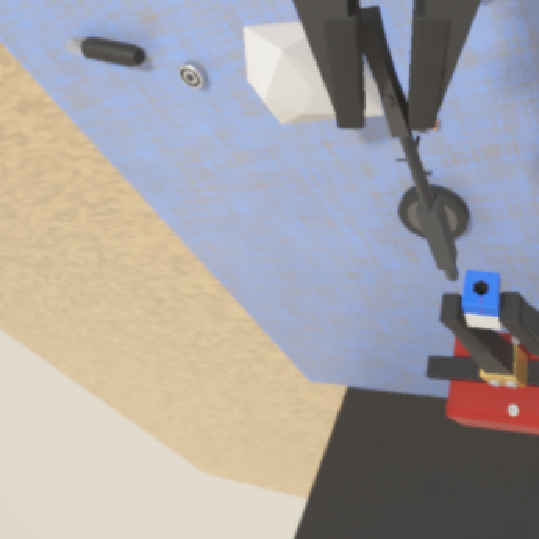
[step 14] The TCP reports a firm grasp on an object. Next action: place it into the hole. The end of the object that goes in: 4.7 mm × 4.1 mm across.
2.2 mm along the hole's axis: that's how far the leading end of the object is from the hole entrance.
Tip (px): (453, 276)
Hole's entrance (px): (480, 288)
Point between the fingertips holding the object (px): (386, 112)
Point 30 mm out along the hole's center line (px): (473, 249)
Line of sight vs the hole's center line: 22 deg
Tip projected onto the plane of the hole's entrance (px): (453, 279)
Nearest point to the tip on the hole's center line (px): (480, 285)

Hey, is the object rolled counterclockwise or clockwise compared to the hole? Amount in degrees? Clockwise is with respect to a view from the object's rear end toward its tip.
Unclear from this view: somewhere between 17 deg clockwise and 12 deg counterclockwise. I'd look again from closer, or from another side.

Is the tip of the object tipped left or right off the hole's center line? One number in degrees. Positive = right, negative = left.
+2

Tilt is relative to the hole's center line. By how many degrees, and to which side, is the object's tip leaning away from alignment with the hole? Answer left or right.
2 degrees, right

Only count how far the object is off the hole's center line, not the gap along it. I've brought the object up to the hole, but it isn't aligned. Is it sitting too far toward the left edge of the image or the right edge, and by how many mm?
The left edge, 8 mm

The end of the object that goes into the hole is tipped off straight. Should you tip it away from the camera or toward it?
away

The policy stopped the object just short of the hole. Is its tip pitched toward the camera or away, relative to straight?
Its tip is pitched toward the camera.

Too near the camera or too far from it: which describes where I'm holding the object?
Too far from it.
